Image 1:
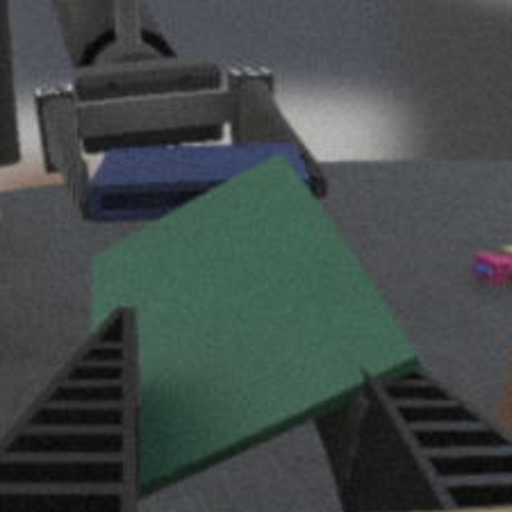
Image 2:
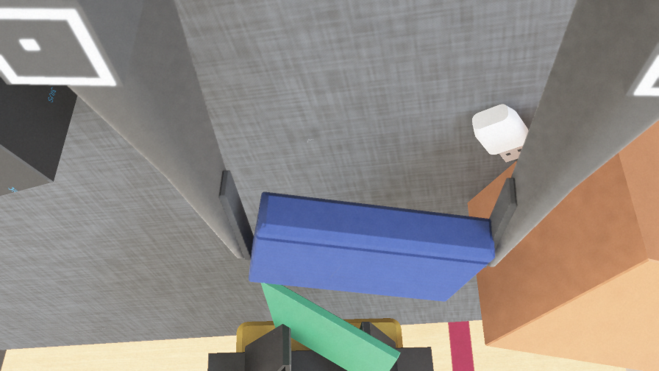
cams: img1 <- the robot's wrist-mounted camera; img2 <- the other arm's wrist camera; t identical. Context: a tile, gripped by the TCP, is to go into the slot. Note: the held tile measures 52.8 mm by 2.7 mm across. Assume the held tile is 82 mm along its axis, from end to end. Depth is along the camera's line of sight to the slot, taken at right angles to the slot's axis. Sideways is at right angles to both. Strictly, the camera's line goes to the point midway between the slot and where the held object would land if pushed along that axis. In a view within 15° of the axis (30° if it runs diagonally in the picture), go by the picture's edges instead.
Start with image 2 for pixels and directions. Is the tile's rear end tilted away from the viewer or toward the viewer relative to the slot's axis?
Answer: away
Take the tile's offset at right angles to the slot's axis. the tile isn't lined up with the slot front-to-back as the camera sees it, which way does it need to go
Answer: back, away from the camera
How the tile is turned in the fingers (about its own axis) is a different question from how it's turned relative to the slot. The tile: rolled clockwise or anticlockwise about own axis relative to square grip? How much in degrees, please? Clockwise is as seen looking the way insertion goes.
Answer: anticlockwise, 31.7°
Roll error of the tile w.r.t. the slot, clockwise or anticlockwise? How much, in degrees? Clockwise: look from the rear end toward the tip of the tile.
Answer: anticlockwise, 26.4°
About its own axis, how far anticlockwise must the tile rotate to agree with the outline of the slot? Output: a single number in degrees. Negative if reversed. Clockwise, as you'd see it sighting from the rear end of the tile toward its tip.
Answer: -26.4
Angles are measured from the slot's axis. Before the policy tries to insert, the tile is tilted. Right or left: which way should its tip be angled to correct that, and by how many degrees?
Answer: Right, 6.1 degrees
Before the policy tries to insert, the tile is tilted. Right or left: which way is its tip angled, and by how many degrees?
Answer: Left, 6.1 degrees
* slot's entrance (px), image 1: (199, 200)
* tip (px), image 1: (187, 209)
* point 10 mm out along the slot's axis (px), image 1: (198, 212)
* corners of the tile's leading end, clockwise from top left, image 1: (91, 257), (281, 152), (286, 161), (97, 265)
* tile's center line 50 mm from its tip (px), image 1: (220, 321)
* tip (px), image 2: (329, 316)
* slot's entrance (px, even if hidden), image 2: (350, 273)
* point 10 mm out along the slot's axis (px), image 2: (344, 284)
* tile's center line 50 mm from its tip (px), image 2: (327, 342)
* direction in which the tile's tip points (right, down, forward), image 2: [0.01, -0.40, -0.92]
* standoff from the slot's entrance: 24.8 mm
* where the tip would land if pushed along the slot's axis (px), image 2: (342, 293)
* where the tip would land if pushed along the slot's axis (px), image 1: (190, 177)
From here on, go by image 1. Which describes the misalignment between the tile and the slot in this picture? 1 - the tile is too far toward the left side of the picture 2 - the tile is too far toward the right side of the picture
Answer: 1
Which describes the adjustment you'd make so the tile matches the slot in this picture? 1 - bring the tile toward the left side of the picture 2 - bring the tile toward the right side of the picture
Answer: 2
